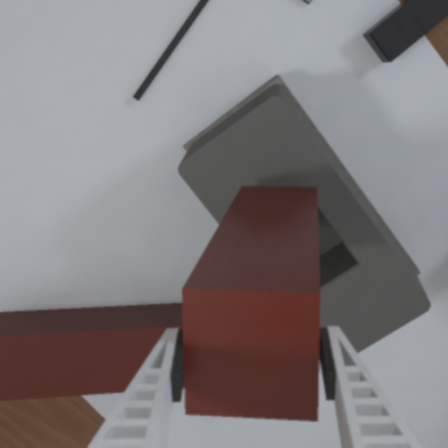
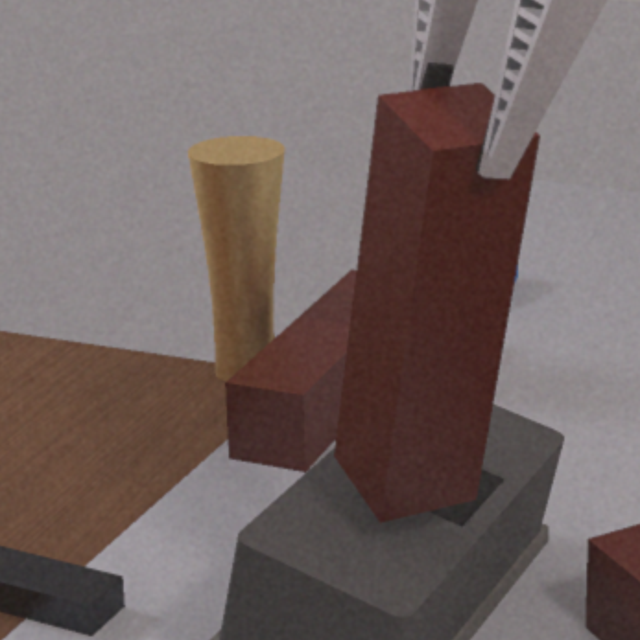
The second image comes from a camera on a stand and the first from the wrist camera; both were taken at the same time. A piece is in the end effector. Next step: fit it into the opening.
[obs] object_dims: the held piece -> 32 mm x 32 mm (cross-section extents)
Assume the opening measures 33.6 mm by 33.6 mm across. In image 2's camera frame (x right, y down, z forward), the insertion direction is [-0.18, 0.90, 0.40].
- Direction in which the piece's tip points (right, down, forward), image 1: [0.10, -0.18, 0.98]
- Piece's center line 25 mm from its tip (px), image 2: [414, 410]
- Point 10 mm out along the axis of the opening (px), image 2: [442, 452]
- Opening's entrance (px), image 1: [307, 256]
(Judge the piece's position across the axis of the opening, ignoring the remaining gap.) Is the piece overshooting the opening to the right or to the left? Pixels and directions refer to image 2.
left
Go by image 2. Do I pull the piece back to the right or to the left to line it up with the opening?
right
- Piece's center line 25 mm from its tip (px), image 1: [275, 239]
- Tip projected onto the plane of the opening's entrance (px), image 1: [279, 212]
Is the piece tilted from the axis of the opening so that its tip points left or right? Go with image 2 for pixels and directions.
Right
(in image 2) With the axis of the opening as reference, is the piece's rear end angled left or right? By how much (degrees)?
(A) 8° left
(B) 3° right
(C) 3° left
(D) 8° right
C
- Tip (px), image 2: [404, 477]
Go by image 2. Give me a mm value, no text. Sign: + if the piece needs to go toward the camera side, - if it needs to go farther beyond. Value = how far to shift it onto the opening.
-22
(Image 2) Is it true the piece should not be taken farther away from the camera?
No
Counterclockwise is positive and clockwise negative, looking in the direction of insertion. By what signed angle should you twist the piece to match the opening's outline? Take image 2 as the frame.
+36°
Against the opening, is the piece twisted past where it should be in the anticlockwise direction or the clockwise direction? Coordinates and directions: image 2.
clockwise
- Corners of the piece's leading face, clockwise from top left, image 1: [241, 185], [317, 186], [316, 259], [242, 257]
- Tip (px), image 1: [279, 222]
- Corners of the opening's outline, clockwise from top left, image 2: [365, 481], [412, 436], [505, 476], [462, 525]
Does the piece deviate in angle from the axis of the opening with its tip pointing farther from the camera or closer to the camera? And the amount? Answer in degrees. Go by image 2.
6° farther
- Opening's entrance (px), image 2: [436, 479]
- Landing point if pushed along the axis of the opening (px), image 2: [396, 511]
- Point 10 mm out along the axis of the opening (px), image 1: [308, 265]
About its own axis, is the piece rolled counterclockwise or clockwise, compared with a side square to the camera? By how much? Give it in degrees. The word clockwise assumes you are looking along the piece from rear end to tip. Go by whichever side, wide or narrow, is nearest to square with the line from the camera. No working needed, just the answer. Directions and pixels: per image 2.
32° counterclockwise
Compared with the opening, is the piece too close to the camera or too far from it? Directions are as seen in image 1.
Too close
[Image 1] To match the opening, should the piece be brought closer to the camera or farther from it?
Farther
